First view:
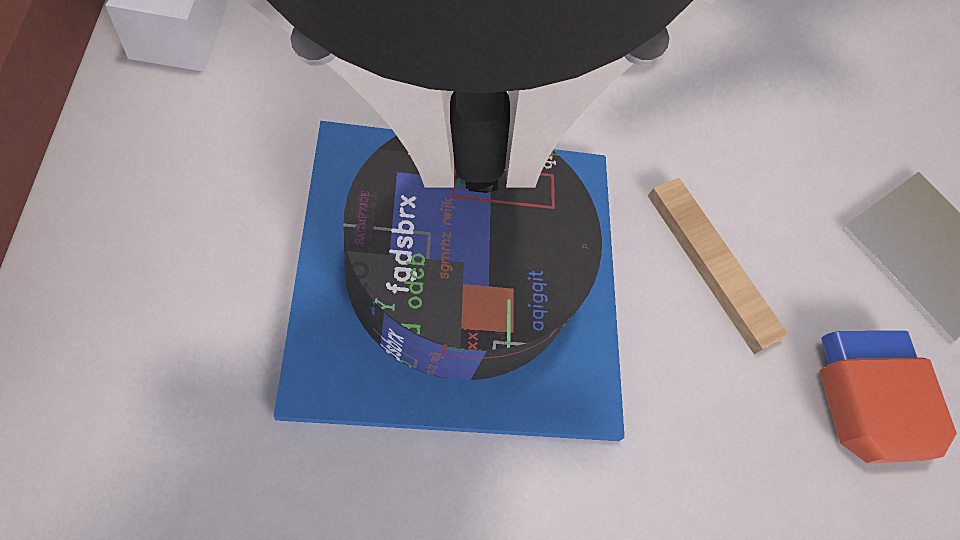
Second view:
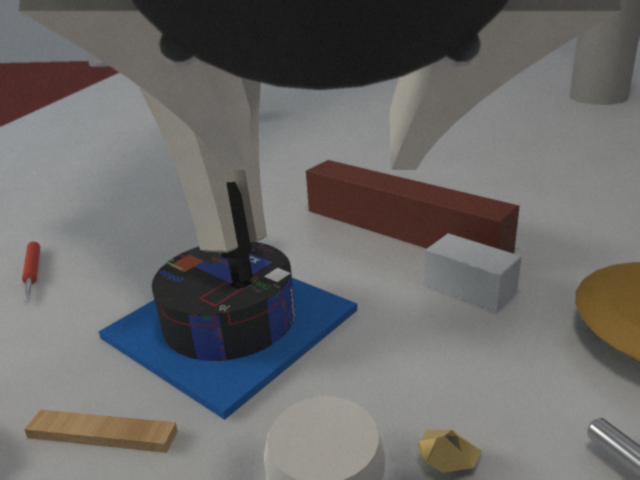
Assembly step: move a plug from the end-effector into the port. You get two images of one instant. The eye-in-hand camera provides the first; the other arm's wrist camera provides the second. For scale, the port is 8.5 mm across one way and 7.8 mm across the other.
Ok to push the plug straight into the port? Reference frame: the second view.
No. Swing the plug's back end 2.2 degrees to the right and 17.0 degrees toward the viewer, pivoting on its tip. Twist it 2.6 degrees clockwise, as seen from its back end. Move the plug 1.0 mm to the left and 0.7 mm toward the viewer. Then guide it straight in.
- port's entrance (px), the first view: (483, 179)
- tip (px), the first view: (479, 174)
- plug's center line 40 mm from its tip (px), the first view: (479, 110)
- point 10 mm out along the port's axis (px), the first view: (490, 157)
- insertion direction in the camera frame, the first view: [-0.17, 0.42, 0.89]
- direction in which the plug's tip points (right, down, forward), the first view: [0.00, 0.19, 0.98]
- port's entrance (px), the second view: (240, 283)
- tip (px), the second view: (241, 279)
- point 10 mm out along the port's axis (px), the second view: (237, 265)
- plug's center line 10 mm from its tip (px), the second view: (237, 259)
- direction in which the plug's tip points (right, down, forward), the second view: [0.15, 0.97, 0.21]
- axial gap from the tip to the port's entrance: 1.6 mm
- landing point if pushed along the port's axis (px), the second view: (242, 282)
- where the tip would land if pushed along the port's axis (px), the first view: (478, 178)
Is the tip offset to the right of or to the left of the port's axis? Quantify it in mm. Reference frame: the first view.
left, 1.2 mm
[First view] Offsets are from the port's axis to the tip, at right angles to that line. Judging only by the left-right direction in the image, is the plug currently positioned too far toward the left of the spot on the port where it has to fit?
Yes
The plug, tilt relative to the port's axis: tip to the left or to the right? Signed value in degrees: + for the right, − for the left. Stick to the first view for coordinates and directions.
+5.4
